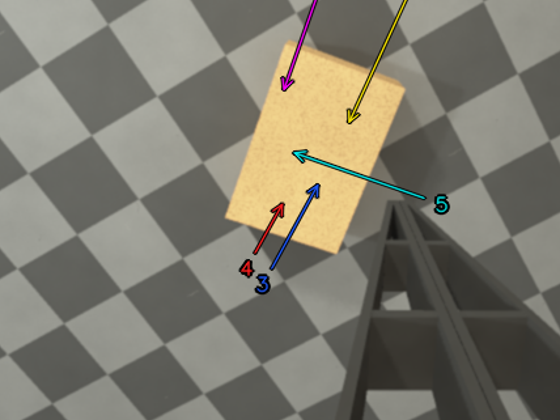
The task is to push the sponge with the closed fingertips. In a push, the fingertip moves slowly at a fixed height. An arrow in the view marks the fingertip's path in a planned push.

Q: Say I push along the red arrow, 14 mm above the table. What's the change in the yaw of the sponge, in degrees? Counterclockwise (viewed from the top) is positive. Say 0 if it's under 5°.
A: 0
